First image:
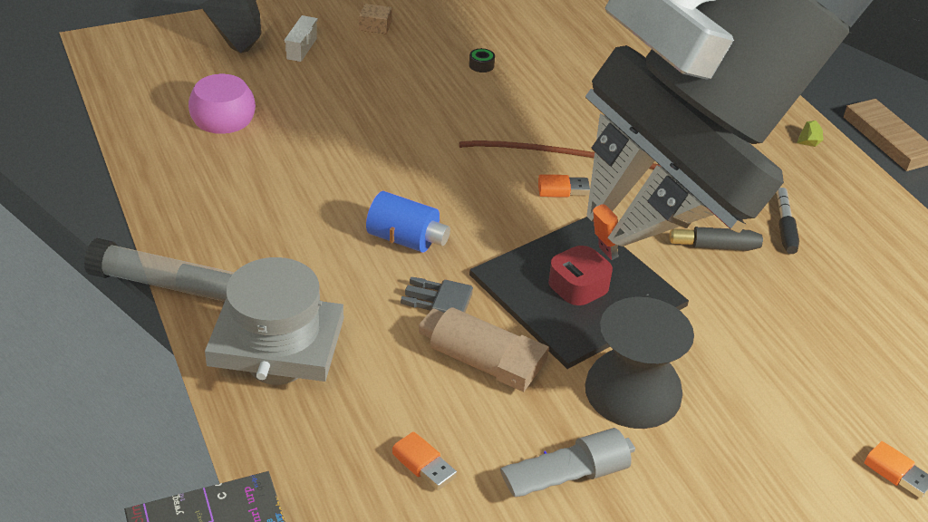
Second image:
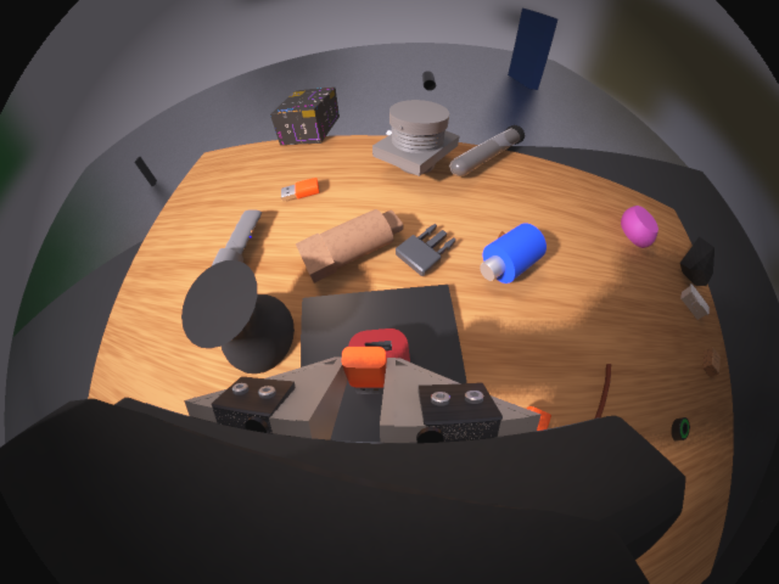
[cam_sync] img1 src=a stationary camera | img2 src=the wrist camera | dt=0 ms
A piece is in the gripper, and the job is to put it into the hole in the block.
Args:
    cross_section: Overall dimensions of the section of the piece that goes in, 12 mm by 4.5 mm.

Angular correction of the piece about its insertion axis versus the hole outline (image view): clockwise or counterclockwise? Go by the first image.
counterclockwise
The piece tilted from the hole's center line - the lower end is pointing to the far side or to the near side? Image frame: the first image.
Far side
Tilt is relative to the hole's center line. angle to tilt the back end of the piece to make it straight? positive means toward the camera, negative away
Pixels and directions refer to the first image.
-9°
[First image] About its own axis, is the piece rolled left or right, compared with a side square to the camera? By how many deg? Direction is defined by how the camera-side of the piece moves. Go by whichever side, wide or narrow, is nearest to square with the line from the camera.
31 deg right
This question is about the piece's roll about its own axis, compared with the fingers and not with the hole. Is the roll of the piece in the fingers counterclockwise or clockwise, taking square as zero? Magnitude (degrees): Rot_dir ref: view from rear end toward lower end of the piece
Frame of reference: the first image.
0 deg
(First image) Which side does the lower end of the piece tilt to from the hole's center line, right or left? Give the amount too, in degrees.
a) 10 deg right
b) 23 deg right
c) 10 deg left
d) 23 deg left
a
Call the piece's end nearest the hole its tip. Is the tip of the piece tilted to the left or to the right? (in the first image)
The tip is tilted to the right.
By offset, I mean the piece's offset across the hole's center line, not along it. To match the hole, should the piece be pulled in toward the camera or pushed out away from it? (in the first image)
Pulled in
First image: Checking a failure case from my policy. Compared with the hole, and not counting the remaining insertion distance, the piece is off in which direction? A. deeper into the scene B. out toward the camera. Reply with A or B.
A
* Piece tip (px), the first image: [608, 252]
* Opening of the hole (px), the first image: [573, 269]
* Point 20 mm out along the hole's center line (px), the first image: [577, 240]
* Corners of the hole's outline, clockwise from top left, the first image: [562, 264], [569, 261], [584, 274], [577, 277]
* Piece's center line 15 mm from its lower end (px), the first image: [607, 233]
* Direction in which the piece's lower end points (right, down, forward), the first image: [0.15, 0.65, 0.74]
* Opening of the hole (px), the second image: [378, 346]
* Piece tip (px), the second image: [371, 389]
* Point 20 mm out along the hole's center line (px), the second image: [375, 332]
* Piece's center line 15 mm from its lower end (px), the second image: [367, 375]
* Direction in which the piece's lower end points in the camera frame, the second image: [0.00, 0.63, 0.78]
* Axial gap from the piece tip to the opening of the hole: 5.9 mm
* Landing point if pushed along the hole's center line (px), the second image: [372, 391]
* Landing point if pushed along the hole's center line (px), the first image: [607, 260]
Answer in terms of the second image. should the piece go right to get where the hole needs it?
yes
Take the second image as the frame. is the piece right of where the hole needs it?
no
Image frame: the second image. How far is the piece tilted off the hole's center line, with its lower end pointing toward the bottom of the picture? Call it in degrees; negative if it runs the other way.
14
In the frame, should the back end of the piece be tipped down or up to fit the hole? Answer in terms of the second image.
down
